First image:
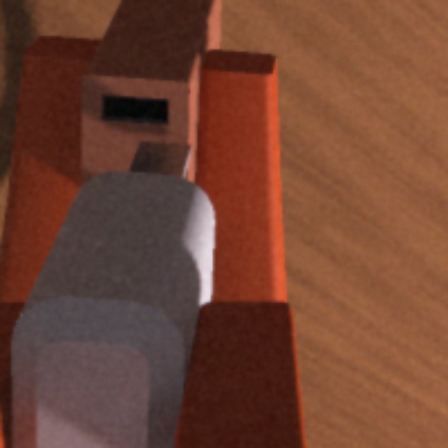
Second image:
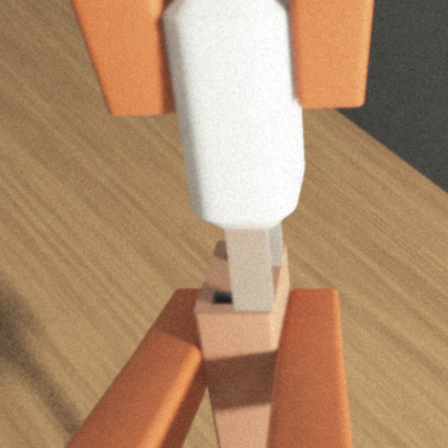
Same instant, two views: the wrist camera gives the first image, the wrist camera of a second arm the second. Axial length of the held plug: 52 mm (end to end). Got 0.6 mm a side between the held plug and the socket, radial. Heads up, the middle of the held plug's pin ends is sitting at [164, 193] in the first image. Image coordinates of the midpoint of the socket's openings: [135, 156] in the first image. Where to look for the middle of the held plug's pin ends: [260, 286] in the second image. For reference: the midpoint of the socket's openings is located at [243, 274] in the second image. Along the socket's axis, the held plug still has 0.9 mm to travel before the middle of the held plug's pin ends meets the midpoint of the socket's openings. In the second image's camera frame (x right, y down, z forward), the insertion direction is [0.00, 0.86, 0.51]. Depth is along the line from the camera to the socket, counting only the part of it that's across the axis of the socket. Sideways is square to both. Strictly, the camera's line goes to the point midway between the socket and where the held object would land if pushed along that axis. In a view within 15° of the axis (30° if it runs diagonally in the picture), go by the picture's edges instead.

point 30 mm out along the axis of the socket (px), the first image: [92, 277]
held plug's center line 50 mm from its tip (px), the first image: [95, 413]
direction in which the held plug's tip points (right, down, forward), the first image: [-0.04, -0.38, 0.93]
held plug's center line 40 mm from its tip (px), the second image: [238, 61]
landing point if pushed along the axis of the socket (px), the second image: [261, 290]
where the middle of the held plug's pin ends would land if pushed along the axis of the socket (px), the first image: [165, 190]
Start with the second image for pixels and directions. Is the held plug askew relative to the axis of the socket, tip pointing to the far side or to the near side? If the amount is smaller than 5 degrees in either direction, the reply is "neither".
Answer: neither
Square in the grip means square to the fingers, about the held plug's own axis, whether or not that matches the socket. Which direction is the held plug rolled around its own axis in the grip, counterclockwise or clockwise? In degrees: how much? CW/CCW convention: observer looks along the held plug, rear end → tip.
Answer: clockwise, 5 degrees
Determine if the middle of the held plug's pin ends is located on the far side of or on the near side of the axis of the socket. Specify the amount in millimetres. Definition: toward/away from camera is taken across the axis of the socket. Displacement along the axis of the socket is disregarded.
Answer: near side, 5.3 mm
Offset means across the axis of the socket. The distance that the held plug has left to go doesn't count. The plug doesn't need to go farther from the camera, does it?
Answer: Yes, it does.
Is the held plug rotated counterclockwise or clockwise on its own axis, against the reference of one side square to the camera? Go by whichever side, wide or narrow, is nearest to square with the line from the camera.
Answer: clockwise
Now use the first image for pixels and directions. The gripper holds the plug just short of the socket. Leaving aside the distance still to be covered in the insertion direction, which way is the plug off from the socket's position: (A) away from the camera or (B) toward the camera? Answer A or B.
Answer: A
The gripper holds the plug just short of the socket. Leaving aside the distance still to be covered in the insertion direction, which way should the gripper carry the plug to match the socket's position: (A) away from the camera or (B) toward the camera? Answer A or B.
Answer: B
